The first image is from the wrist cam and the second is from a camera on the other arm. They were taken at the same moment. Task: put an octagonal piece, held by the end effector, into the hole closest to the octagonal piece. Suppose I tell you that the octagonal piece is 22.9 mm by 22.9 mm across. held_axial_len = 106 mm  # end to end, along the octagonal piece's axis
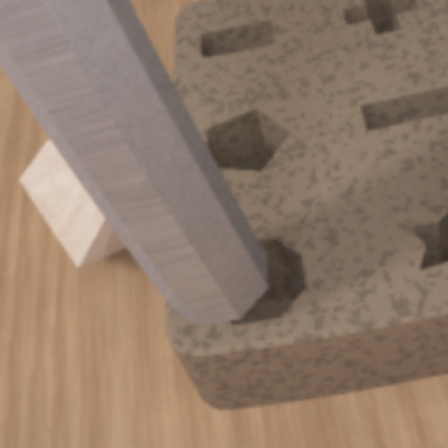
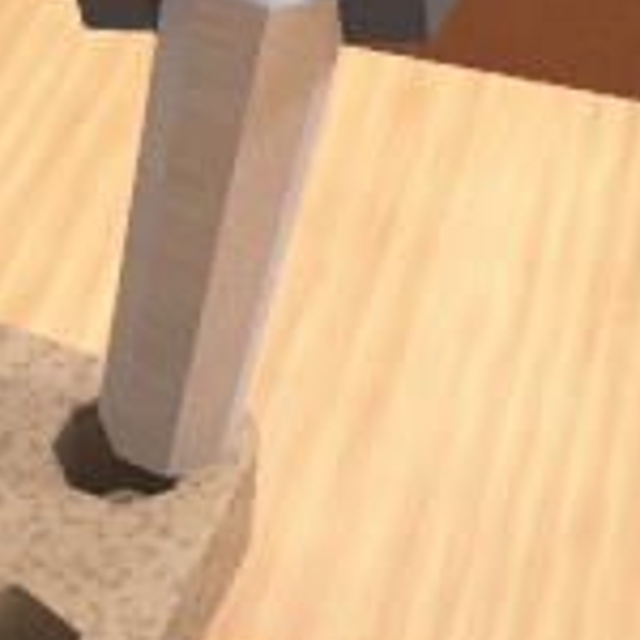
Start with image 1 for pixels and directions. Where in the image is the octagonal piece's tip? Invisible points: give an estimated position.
(220, 284)

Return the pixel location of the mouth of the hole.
(253, 277)

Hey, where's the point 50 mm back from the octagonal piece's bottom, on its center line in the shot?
(129, 141)

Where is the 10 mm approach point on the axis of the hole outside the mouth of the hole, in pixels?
(245, 254)

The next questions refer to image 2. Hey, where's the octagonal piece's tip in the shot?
(167, 423)

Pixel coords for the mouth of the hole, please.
(122, 445)

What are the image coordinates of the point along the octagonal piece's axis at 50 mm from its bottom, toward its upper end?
(207, 232)

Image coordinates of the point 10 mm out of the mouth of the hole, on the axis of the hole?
(122, 409)

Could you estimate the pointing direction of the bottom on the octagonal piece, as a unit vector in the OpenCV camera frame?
[-0.06, 0.63, 0.78]

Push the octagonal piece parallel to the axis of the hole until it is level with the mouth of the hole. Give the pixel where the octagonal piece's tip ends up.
(166, 441)

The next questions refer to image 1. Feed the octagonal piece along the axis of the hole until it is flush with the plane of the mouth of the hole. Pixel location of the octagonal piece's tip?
(225, 296)

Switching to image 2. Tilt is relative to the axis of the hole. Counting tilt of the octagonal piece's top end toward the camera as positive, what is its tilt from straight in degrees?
3.8°

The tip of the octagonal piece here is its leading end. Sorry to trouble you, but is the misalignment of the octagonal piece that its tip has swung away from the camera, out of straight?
Yes

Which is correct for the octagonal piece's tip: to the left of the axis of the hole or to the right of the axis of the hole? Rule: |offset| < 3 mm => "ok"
Right

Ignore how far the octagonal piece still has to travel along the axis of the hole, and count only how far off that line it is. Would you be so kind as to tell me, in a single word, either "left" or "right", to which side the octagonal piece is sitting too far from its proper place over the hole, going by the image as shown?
right

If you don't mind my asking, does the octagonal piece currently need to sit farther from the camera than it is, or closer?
closer

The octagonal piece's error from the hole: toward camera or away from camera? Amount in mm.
Away from camera, 1.0 mm.

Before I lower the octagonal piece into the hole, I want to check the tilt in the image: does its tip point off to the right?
No

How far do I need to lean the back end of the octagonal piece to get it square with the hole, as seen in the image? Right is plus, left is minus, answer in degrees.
-6.4°

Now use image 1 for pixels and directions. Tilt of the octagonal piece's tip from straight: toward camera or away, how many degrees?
Toward, 2.7°

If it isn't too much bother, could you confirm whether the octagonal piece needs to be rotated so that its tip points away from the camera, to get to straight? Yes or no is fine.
Yes
